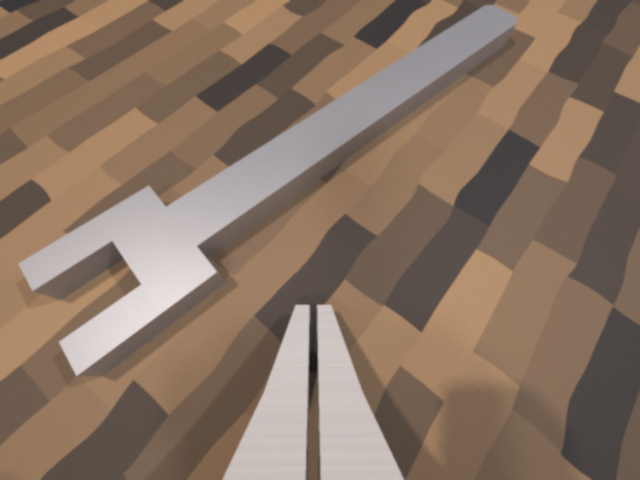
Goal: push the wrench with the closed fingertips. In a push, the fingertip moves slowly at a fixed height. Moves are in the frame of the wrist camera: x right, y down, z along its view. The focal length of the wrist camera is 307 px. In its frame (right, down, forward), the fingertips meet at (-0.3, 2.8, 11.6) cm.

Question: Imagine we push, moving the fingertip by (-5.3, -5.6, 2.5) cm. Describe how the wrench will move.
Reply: It slides, and turns clockwise by about 15° (seen from above).

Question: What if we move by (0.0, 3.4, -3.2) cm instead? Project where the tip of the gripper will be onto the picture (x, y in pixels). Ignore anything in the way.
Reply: (310, 464)
